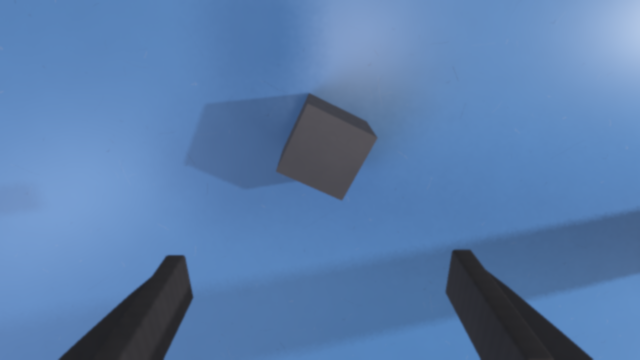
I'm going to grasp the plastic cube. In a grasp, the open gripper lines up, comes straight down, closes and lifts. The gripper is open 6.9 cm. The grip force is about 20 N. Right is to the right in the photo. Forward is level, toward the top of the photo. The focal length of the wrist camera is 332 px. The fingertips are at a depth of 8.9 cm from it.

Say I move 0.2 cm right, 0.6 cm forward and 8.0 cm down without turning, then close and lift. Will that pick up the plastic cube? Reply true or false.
false

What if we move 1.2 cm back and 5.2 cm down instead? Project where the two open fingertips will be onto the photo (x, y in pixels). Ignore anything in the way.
(237, 220) and (398, 217)

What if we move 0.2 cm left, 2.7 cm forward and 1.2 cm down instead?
(182, 167) and (438, 163)

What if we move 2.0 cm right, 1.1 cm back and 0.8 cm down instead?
(272, 289) and (498, 284)
